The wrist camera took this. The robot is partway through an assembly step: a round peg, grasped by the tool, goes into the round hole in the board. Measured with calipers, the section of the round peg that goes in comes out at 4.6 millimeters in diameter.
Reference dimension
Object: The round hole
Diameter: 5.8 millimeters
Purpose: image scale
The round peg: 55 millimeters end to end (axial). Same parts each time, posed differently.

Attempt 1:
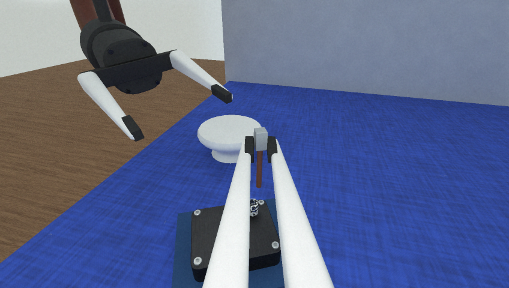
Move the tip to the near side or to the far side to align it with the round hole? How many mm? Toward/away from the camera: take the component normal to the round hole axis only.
Near side, 0.4 mm

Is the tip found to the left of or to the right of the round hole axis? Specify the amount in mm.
Right, 5.1 mm

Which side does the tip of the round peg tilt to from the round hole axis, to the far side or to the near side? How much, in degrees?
0°
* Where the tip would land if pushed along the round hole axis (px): (258, 202)
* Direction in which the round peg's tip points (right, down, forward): [-0.02, 0.84, 0.54]
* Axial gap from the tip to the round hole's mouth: 19.4 mm

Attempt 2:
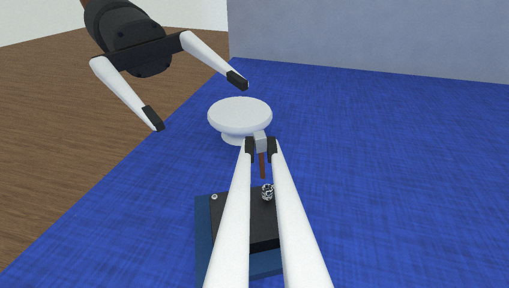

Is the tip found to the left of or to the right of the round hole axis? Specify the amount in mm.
Left, 5.0 mm

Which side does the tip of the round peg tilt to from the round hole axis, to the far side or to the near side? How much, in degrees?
Far side, 10°
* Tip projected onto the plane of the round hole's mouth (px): (262, 187)
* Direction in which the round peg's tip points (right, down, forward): [0.06, 0.66, 0.75]
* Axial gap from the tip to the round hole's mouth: 14.3 mm

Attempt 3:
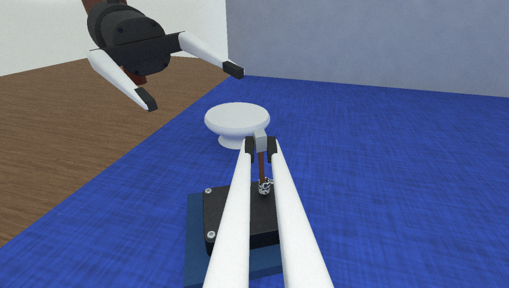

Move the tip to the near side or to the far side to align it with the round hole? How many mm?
Far side, 1.7 mm

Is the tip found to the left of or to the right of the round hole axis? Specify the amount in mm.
Left, 2.1 mm

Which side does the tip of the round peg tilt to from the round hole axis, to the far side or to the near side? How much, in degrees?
Far side, 10°
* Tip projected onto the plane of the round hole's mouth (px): (262, 181)
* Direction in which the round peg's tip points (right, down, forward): [0.05, 0.73, 0.68]
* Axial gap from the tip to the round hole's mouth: 0.5 mm

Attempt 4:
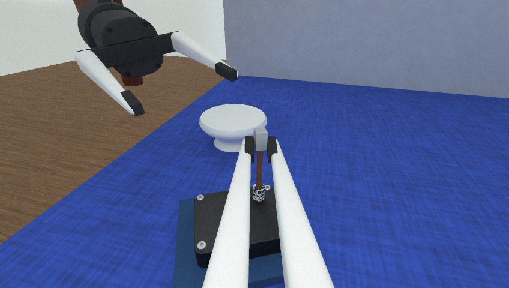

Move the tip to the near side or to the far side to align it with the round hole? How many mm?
0.0 mm

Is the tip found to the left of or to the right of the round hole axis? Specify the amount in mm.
0.0 mm

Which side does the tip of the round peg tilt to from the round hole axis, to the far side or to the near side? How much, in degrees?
0°
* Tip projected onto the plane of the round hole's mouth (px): (258, 186)
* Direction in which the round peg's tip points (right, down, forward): [-0.02, 0.84, 0.54]
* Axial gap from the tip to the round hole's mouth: 0.2 mm

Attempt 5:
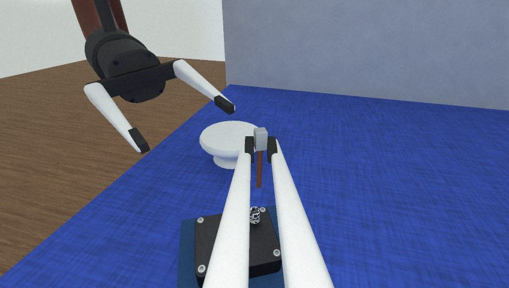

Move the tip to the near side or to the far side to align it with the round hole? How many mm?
Near side, 0.5 mm

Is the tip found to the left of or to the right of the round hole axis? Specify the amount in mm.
Right, 3.3 mm

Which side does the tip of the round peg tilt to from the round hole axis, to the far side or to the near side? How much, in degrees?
0°
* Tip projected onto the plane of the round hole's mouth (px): (258, 210)
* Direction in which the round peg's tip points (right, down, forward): [-0.02, 0.84, 0.54]
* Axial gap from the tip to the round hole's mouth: 29.9 mm

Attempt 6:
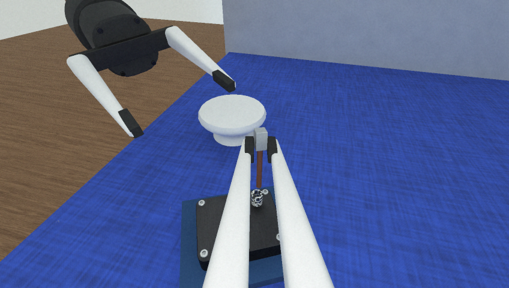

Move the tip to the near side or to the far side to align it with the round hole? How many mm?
Far side, 1.6 mm

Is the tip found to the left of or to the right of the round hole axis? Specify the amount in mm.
Right, 1.4 mm

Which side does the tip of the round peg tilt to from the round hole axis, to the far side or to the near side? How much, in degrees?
Near side, 8°
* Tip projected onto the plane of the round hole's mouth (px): (258, 195)
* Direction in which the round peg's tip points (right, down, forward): [-0.02, 0.84, 0.54]
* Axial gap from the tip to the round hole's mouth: 12.1 mm

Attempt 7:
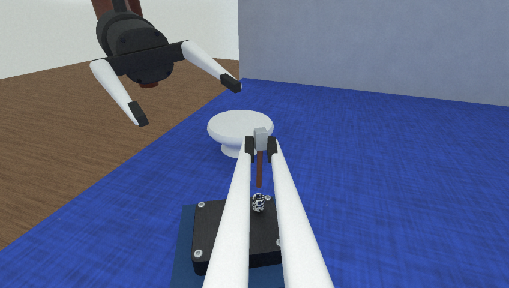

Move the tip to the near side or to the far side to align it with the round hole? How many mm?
Near side, 3.4 mm

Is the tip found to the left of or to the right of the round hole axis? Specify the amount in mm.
0.0 mm

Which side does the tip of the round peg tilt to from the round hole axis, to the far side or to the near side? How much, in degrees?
0°
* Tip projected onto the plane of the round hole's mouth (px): (258, 194)
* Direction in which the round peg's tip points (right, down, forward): [-0.02, 0.84, 0.54]
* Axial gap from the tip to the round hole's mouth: 9.3 mm

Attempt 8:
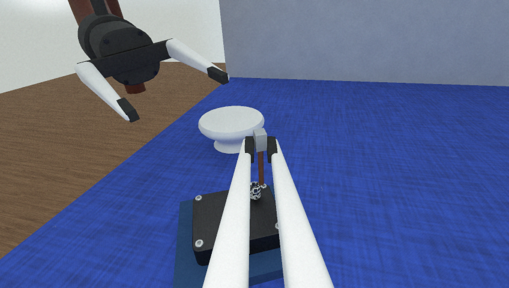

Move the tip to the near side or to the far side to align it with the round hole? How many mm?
Far side, 0.3 mm

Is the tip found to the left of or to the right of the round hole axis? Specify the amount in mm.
Right, 6.3 mm

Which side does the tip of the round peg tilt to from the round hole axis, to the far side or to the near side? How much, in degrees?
Far side, 6°
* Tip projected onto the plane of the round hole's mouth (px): (261, 185)
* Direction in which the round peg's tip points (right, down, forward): [0.03, 0.78, 0.62]
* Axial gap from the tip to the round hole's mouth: 2.0 mm
